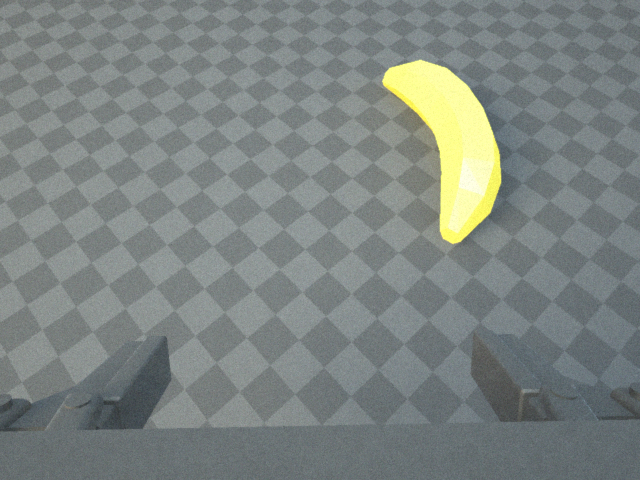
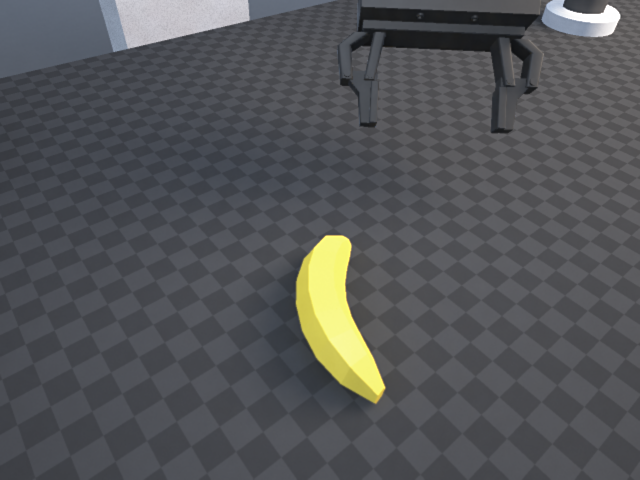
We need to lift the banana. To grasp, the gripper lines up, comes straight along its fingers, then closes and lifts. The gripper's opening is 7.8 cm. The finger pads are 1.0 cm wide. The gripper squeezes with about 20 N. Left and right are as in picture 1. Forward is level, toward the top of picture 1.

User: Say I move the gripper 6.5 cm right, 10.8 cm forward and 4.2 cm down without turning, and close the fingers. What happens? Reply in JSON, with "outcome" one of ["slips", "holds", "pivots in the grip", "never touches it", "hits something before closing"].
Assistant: {"outcome": "holds"}

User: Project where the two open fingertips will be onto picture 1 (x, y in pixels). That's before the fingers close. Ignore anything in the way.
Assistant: (377, 154) and (544, 151)

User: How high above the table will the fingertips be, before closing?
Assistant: 0.9 cm
